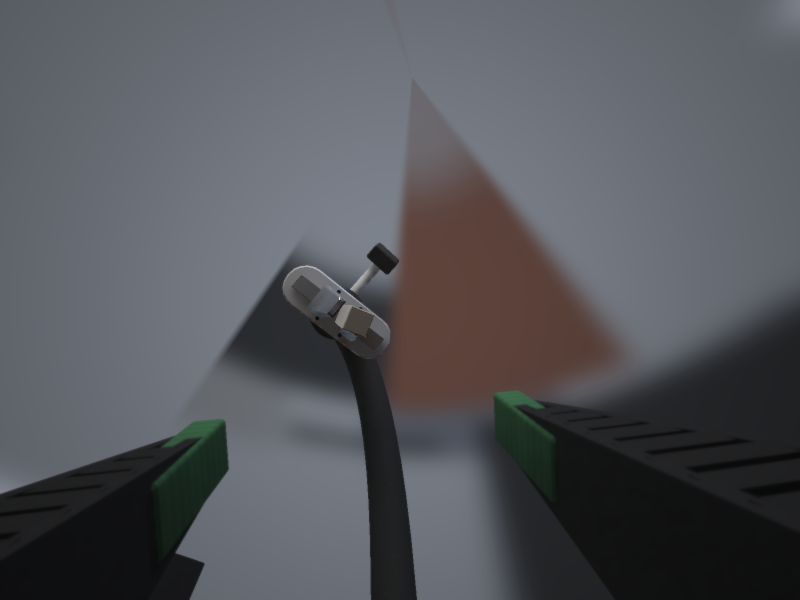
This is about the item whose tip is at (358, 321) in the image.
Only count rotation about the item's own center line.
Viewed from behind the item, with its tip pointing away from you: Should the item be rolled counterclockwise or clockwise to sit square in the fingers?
Counterclockwise

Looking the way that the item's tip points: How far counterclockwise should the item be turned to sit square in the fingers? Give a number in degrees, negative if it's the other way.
16

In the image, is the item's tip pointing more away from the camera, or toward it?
Toward

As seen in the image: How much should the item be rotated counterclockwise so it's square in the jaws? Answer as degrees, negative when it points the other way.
-16
